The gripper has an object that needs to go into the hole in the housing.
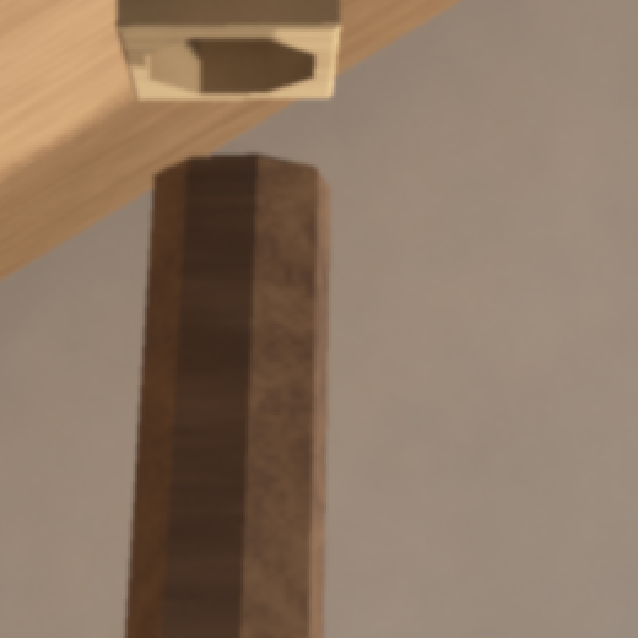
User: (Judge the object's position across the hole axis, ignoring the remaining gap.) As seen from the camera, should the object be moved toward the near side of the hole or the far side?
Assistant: near

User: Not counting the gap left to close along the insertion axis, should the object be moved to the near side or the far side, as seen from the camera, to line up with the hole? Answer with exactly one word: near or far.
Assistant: near

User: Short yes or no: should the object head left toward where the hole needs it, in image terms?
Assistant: Yes

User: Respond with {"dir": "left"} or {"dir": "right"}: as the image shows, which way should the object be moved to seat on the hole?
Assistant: {"dir": "left"}

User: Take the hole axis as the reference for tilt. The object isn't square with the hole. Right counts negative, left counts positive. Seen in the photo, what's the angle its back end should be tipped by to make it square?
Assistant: -3°

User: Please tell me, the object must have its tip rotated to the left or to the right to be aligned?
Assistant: To the left.
